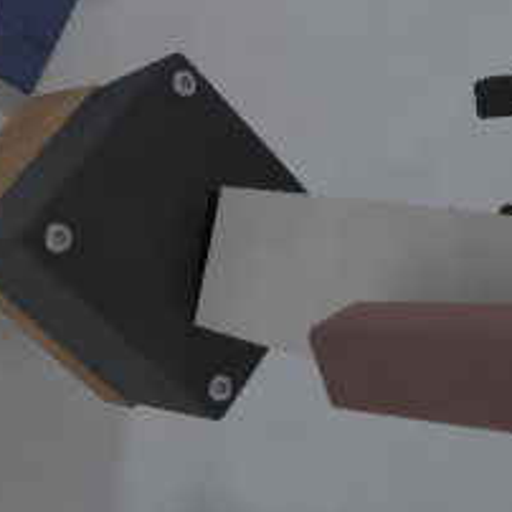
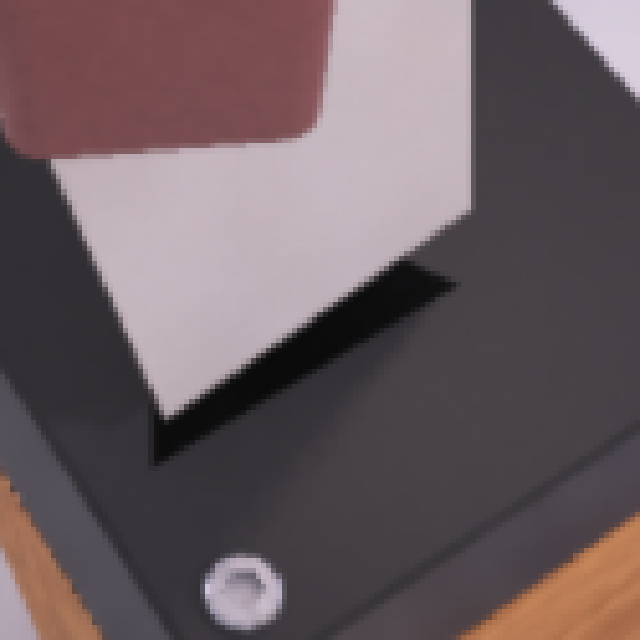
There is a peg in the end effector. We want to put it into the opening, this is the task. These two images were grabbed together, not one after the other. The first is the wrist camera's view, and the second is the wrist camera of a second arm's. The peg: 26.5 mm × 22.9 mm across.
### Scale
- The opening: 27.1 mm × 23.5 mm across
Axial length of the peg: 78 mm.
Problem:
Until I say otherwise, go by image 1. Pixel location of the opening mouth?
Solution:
[232, 261]

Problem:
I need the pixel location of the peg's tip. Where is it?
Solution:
[236, 261]

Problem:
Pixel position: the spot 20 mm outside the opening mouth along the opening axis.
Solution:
[293, 258]

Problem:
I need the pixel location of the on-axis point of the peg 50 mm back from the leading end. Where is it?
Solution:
[427, 299]

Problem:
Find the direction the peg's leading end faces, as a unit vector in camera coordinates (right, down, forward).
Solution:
[-0.56, -0.17, 0.81]

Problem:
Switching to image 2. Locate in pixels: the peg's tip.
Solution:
[262, 243]

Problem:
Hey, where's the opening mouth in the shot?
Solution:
[253, 291]

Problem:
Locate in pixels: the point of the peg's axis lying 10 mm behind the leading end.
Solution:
[245, 174]

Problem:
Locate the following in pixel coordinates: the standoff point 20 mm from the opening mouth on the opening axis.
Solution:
[265, 152]

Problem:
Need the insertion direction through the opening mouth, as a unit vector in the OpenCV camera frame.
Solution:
[-0.09, 0.49, 0.87]

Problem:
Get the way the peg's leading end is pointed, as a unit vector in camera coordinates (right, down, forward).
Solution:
[0.06, 0.48, 0.87]

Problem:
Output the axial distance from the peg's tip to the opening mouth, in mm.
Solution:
4.2 mm

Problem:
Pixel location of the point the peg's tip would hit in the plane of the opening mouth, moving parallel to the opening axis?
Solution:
[260, 269]

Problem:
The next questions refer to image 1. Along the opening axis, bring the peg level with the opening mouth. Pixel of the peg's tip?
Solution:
[224, 262]

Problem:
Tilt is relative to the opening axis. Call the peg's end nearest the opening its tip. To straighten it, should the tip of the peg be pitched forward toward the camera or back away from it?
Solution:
The tip should be pitched back away from the camera.

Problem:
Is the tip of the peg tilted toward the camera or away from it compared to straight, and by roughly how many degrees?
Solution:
Toward the camera, 2.2°

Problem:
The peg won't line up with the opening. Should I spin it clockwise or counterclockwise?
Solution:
Spin it 1.6° clockwise.

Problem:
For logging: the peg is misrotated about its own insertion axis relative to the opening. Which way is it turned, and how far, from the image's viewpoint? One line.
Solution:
counterclockwise 1.6 degrees

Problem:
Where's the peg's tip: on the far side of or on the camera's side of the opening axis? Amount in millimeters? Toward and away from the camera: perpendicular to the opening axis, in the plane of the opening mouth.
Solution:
Camera's side, 1.9 mm

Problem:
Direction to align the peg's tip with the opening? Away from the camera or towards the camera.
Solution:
Away

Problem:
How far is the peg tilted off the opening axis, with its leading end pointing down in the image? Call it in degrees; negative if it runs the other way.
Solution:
-8.7

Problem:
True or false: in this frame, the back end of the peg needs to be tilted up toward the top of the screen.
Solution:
True
